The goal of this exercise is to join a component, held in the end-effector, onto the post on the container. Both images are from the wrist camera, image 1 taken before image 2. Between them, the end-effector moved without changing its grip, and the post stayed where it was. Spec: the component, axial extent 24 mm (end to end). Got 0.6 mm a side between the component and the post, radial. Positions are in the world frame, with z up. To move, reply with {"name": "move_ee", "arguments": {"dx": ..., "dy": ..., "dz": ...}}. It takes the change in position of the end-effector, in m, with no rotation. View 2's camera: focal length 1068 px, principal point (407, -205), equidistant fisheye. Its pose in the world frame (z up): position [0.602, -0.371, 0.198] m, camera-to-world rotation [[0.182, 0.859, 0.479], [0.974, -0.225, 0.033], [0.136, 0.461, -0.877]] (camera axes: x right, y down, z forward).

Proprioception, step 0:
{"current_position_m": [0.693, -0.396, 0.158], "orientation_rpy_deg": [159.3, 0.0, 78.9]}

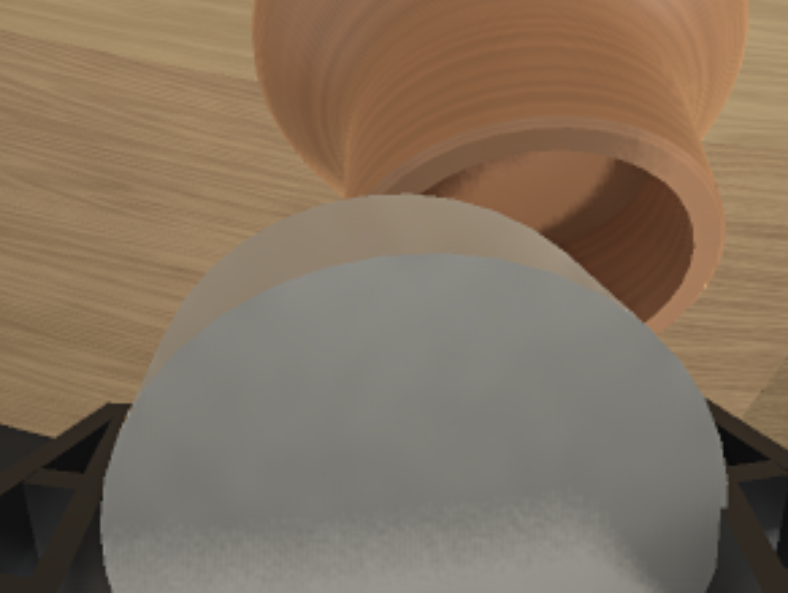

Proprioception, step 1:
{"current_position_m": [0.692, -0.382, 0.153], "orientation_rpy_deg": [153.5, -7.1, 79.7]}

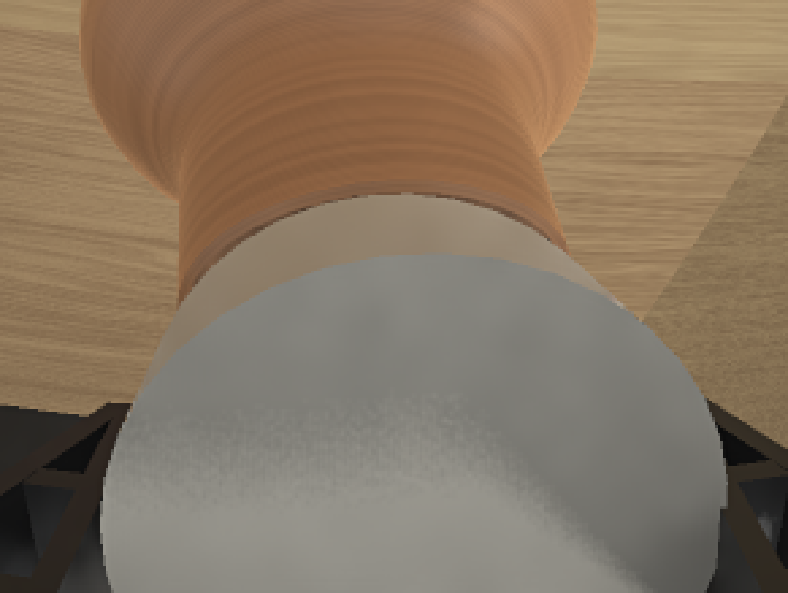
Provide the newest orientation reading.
[153.5, -7.1, 79.7]

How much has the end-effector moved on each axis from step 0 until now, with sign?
[-0.001, 0.014, -0.005]

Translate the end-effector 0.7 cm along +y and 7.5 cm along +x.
{"name": "move_ee", "arguments": {"dx": 0.075, "dy": 0.007, "dz": 0.000}}
